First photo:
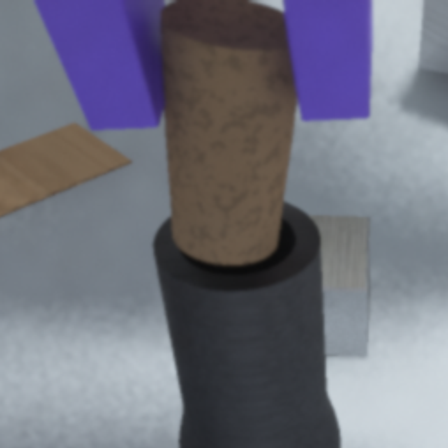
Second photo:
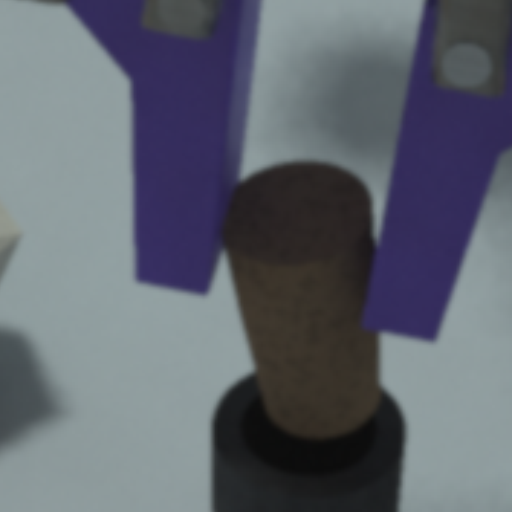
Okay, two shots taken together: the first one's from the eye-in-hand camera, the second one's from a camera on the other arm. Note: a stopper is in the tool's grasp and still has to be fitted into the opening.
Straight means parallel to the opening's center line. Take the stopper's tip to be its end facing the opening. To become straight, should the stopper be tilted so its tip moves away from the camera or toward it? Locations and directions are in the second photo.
It should be tilted so its tip moves toward the camera.
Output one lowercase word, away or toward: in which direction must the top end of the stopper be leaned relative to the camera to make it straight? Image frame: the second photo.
away
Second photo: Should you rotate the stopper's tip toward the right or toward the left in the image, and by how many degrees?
Toward the left, 8°
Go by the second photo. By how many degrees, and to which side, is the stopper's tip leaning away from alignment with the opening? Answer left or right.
8 degrees, right
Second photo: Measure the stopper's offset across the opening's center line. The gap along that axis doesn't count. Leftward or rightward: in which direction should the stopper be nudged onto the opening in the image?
Leftward
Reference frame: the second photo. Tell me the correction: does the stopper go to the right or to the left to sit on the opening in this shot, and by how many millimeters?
To the left, 1 millimeter
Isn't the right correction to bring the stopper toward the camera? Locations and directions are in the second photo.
Yes
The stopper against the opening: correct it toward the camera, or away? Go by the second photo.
toward the camera
